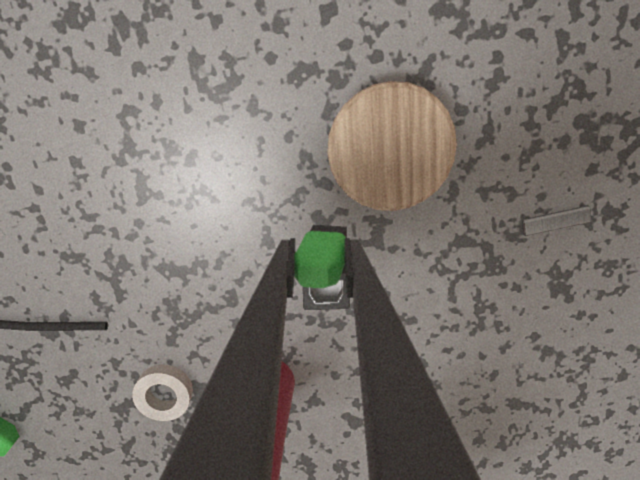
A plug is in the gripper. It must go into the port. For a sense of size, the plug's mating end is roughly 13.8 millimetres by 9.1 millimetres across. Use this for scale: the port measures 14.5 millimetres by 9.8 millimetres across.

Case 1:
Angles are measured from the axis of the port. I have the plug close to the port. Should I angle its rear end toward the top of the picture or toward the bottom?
Top

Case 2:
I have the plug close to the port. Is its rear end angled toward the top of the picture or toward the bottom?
Bottom

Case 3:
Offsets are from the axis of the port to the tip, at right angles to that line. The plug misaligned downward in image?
No

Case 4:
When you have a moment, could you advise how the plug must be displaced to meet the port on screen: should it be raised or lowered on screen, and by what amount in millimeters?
Lowered, 28.8 mm

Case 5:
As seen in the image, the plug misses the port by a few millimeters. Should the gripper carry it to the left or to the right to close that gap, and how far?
To the left, 1.2 mm

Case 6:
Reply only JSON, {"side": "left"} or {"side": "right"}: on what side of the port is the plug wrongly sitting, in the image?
{"side": "right"}

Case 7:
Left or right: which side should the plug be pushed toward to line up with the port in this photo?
left

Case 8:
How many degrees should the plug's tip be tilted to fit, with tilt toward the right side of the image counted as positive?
-11°

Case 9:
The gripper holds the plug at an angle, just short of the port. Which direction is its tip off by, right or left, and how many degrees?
Right, 11 degrees
